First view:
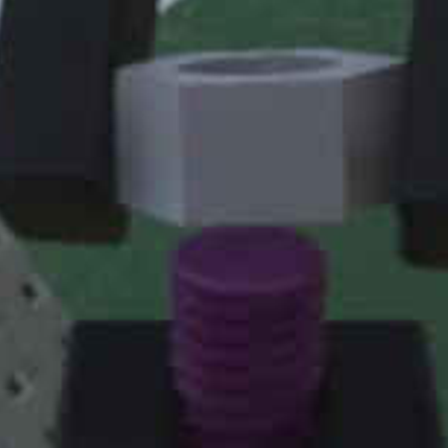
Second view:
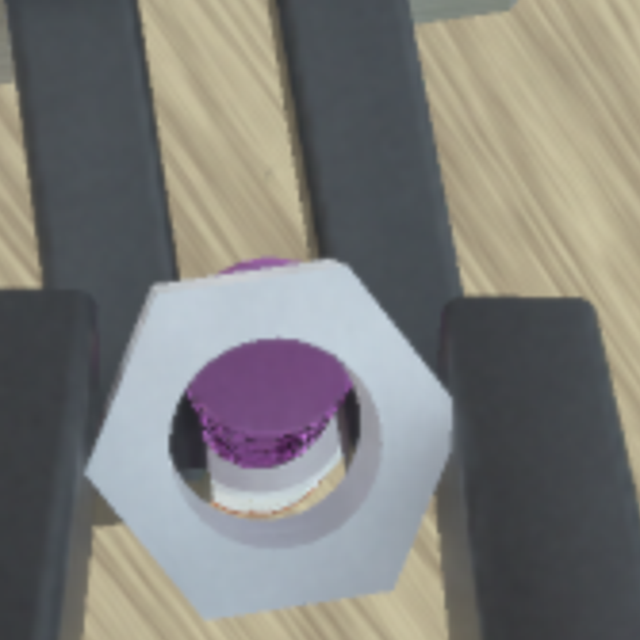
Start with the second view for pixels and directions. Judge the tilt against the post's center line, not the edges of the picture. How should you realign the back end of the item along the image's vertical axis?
Tilt it up

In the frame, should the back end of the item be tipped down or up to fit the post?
up

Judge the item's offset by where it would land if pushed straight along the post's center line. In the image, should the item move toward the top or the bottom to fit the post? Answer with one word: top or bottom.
top

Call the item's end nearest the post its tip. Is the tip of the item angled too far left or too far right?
Too far left

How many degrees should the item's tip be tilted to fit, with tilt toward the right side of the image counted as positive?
4°
